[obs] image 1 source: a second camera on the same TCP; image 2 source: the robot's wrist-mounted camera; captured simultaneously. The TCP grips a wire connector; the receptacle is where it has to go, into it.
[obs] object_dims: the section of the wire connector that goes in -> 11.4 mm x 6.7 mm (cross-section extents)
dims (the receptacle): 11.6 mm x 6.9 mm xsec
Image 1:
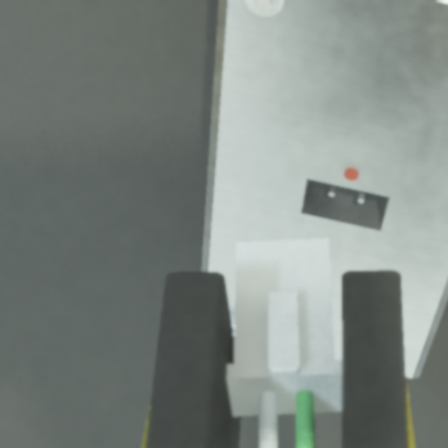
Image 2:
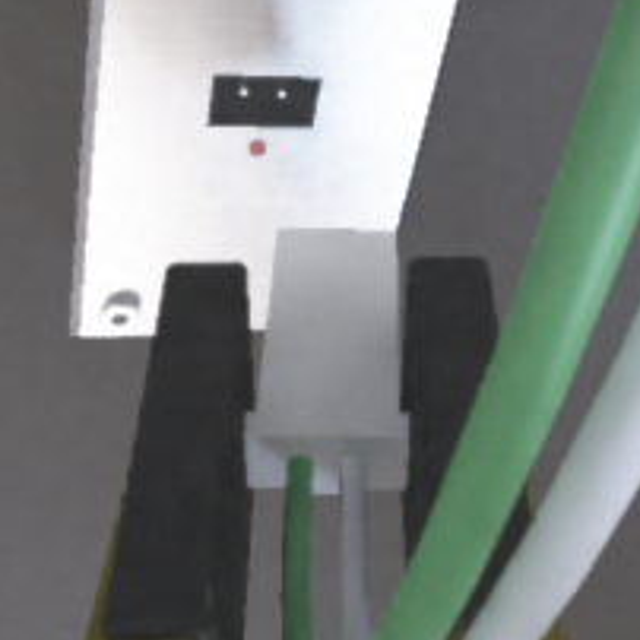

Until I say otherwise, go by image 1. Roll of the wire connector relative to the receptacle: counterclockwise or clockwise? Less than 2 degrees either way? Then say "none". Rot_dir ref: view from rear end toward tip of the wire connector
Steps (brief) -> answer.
Across its tip, its midline runs from [238, 259] to [329, 255]
Matched to the receptacle, that would run from [238, 254] to [328, 260]
So it's rolled about 10° counterclockwise
=> Counterclockwise
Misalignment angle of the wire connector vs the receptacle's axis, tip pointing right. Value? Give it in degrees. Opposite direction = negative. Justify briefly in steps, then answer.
Tip at [284, 257]
20 mm back along its center line: [286, 383]
If it were straight, that would be at [251, 385]
The difference has a component of 33.1 px right
At about 8.68 px/mm, that's 33.1 / 8.68 = 3.8 mm
Its rear end leans asin(3.8 / 20) = 11° that way, so its tip points left
=> -11
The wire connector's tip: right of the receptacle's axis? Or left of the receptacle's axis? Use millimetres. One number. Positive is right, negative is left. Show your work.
Tip at [284, 257], receptacle at [344, 205]
Gap along the axis ≈ 16.2 mm
Pushed straight in, it lands at [306, 168]
Its miss has a component of 45.5 px left
Scale that way ≈ 7.33 px/mm
Offset = 45.5 / 7.33 = 6.2 mm
=> -6.2
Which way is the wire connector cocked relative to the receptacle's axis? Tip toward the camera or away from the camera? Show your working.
If it were straight, the wire connector would be seen about 49° from end-on
It's seen about 46° from end-on
Its rear end leans 49 - 46 = 3° toward the camera, so its tip points away from the camera
=> Away
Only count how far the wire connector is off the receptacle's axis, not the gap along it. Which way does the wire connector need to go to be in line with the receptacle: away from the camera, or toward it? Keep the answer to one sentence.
It needs to go away from the camera.
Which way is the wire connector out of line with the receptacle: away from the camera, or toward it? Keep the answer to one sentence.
It is out of line toward the camera.
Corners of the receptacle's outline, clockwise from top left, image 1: [306, 178], [390, 197], [381, 231], [300, 213]
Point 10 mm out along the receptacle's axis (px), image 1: [332, 258]
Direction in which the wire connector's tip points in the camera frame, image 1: [-0.04, -0.80, 0.60]
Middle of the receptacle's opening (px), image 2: [264, 102]
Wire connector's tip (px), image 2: [336, 250]
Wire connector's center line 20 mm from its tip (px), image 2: [327, 442]
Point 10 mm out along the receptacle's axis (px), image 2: [275, 165]
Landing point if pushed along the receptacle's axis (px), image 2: [312, 141]
